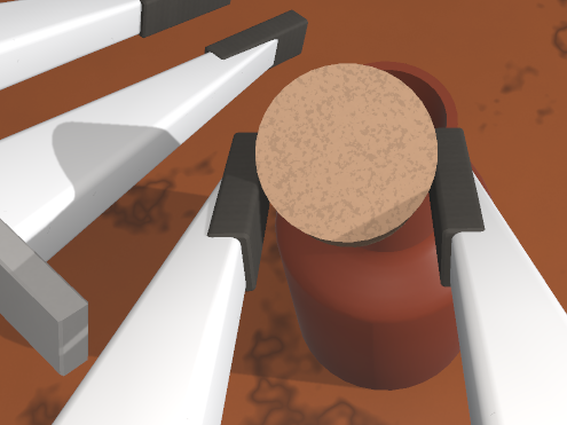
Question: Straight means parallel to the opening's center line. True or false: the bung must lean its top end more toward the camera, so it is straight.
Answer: False

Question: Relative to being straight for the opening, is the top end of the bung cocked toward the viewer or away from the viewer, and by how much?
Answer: Toward the viewer, 20°

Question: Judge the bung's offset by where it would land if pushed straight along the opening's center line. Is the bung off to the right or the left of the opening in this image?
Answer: The left

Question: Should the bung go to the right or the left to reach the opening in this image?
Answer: The right

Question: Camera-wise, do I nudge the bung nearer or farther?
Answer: farther

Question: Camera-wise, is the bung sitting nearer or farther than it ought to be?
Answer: nearer
